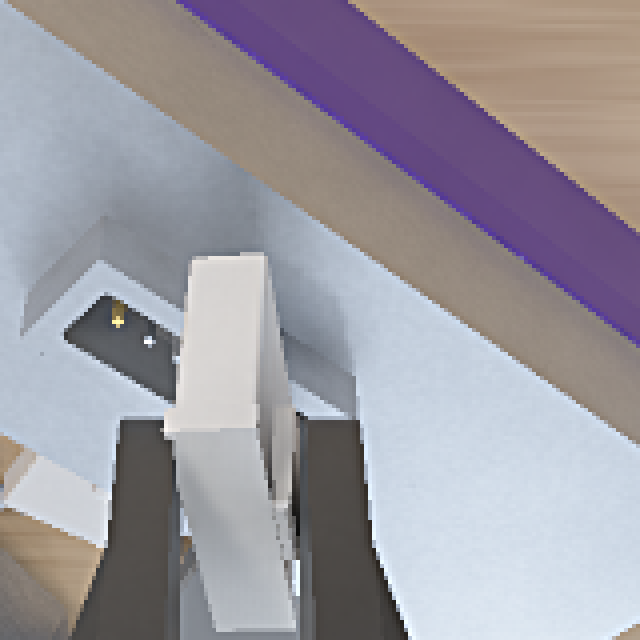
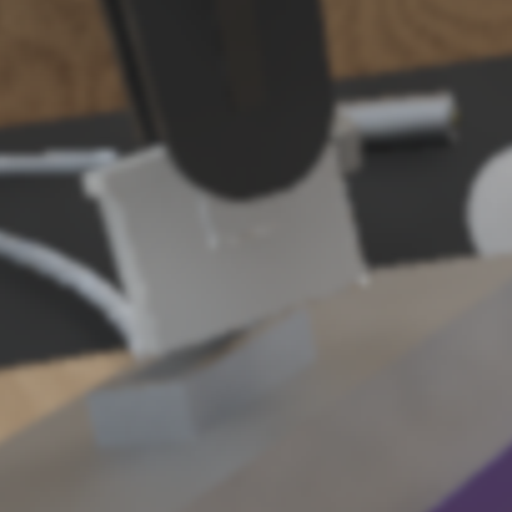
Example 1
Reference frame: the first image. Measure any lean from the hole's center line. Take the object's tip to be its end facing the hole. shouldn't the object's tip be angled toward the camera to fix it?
no
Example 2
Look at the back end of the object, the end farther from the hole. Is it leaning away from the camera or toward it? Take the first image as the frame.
Away
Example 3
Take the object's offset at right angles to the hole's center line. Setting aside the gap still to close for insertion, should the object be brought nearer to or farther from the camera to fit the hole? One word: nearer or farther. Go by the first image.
farther
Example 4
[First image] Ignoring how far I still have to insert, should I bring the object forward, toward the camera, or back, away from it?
I should bring it back.
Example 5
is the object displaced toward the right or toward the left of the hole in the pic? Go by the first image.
toward the right
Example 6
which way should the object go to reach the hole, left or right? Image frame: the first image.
left
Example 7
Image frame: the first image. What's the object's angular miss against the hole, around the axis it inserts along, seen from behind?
42 degrees clockwise
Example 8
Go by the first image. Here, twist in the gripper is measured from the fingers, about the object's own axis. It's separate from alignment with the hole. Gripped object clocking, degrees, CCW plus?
+8°
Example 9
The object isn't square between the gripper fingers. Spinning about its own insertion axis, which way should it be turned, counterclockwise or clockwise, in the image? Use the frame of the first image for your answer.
clockwise
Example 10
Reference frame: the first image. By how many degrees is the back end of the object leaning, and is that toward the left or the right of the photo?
2°, toward the left.
